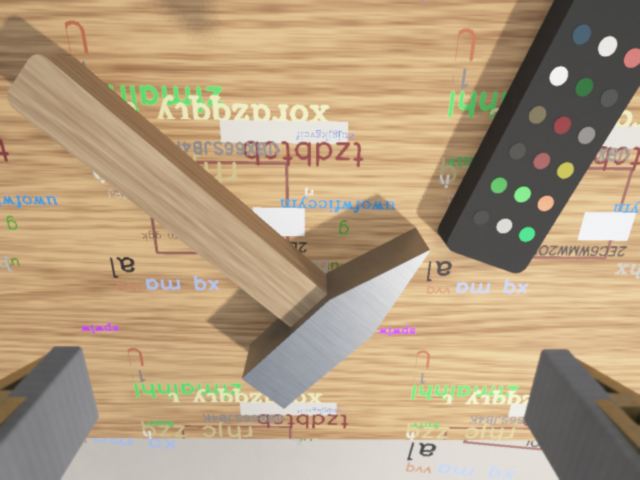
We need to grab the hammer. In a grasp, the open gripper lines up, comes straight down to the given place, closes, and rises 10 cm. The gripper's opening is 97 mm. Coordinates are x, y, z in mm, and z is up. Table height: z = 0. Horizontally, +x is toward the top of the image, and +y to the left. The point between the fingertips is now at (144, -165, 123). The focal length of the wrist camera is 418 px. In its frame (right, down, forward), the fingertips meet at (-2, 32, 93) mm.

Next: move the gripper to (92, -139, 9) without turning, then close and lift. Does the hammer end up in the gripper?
No.
